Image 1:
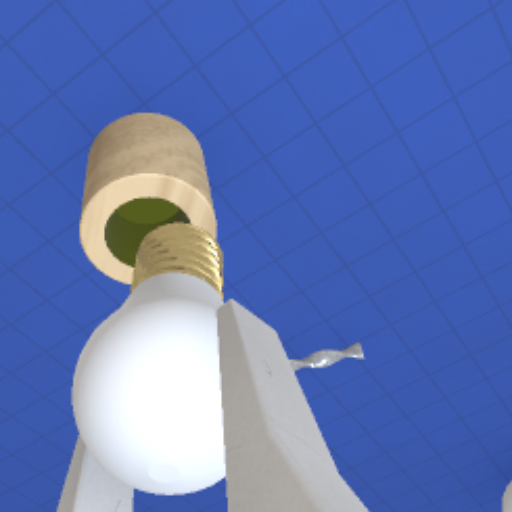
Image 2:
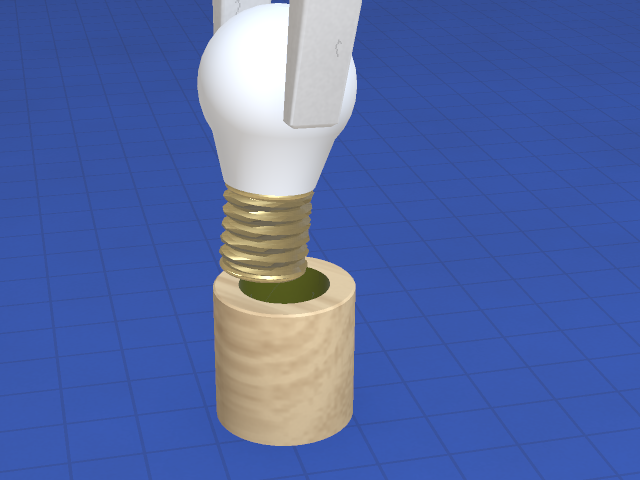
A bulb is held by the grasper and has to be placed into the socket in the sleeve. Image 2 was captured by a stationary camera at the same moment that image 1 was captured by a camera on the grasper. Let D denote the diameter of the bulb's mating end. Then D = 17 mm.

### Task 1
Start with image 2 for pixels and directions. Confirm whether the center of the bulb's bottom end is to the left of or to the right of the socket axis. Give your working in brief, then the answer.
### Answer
Leading end at (262, 268), socket at (284, 283)
Gap along the axis ≈ 5.4 mm
Pushed straight in, it lands at (262, 294)
Its miss has a component of 21.5 px left
Scale that way ≈ 5.21 px/mm
Offset = 21.5 / 5.21 = 4.1 mm
So: left

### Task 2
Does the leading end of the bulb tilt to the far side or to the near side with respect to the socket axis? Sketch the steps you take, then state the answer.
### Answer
If it were straight, the bulb would be seen about 65° from end-on
It's seen about 70° from end-on
Its back end leans 70 - 65 = 5° to the far side, so its leading end points to the near side
So: near side

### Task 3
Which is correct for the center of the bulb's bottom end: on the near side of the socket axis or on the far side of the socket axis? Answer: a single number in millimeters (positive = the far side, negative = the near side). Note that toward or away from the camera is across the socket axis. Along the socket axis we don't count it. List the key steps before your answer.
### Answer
Image 2: leading end at (262, 268), socket at (284, 283)
Image 1: leading end at (179, 257), socket at (148, 234)
Let g be the gap along the axis, d the offset away from image 2's camera, and s the offset to the right in image 2
s ≈ -4.1 mm
In image 2 it looks 2.9 mm out along the axis: 0.9 g + 0.43 d = 2.9
In image 1 it looks 5.9 mm across the axis (right is positive): -0.91 d - 0.41 s = 5.9
Solving: g = 5.4 mm, d = -4.6 mm
So: -4.6
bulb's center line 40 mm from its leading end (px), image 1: (168, 415)
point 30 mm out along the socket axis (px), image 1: (152, 340)
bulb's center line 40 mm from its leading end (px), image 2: (279, 58)
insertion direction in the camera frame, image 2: [-0.01, 0.92, 0.39]
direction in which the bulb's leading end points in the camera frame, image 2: [-0.09, 0.94, 0.32]
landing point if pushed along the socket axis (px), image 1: (177, 241)

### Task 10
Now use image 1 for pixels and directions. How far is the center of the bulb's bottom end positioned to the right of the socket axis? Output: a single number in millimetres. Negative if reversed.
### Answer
5.8

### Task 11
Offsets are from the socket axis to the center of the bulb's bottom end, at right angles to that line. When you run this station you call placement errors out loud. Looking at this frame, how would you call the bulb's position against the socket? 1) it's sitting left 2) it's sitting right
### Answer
2
